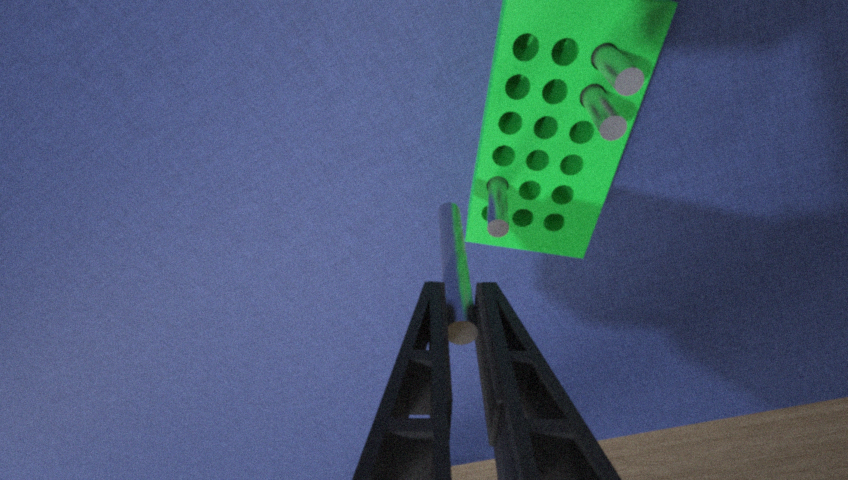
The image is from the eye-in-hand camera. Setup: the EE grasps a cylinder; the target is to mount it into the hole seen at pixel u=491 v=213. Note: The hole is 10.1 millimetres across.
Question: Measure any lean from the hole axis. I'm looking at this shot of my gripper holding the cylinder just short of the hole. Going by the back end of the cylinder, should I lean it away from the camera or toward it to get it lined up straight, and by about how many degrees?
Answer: Away from the camera, 2°
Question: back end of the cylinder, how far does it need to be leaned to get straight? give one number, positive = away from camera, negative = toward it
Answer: +2°
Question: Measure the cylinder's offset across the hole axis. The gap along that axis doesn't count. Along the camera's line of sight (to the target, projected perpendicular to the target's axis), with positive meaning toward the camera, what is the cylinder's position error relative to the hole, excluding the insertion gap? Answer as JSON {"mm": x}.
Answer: {"mm": 21.9}
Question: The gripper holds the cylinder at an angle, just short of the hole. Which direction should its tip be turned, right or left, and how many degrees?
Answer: Right, 8 degrees
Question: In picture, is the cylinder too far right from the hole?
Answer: No
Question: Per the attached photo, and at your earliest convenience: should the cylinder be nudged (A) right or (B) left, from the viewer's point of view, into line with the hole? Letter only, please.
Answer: A
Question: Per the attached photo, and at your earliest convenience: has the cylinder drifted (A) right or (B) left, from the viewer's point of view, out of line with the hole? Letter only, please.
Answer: B
